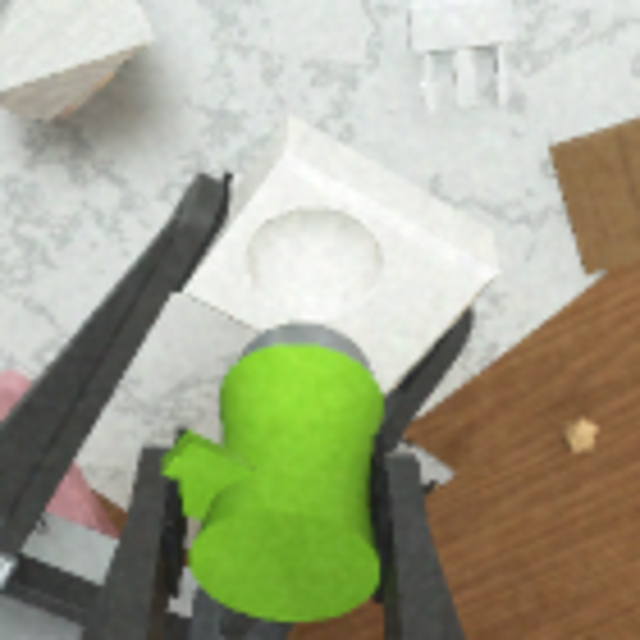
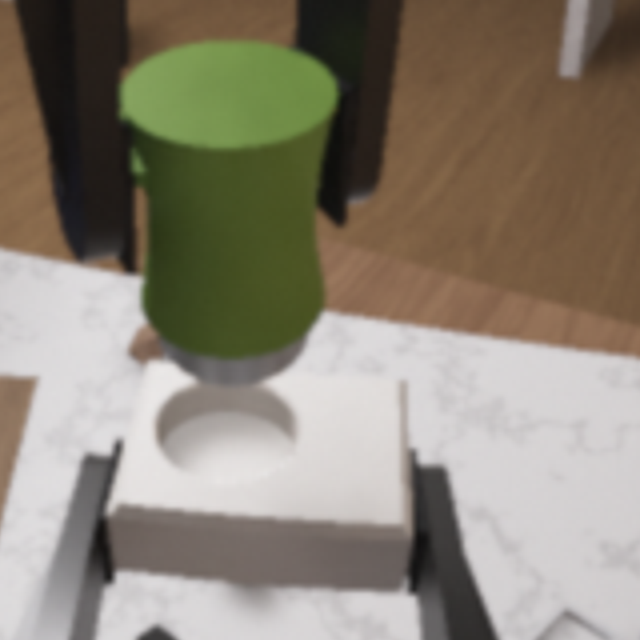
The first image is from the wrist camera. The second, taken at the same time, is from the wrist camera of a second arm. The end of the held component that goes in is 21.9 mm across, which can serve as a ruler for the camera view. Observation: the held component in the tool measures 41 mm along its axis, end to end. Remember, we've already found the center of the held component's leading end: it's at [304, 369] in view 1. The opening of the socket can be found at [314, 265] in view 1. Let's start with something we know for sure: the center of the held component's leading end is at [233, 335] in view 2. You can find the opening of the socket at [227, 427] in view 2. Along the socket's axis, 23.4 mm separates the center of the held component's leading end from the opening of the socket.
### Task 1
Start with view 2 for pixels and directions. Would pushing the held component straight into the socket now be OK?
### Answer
Not yet. Tilt the held component's rear end 3.4 degrees away from the viewer, pivoting on its tip. Shift the held component 1 mm to the left and 4 mm away from the viewer. Then push it straight in.
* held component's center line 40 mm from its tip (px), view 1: [284, 565]
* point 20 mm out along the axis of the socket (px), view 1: [311, 336]
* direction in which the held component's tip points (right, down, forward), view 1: [0.07, -0.47, 0.88]
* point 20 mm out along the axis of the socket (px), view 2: [226, 334]
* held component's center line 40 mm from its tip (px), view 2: [228, 94]
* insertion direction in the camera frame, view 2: [-0.03, 0.89, 0.46]
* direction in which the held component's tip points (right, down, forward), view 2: [-0.01, 0.86, 0.51]
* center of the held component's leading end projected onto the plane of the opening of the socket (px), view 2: [234, 446]
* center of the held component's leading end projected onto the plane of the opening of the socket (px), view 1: [308, 284]

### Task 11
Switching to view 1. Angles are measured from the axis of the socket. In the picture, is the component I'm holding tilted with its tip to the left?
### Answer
No

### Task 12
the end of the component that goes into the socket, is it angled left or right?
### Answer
right

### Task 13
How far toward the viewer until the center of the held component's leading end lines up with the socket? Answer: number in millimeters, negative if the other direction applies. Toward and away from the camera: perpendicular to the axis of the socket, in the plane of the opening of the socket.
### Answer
4

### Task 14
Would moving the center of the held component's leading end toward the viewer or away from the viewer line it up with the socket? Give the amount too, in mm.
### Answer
toward, 4 mm
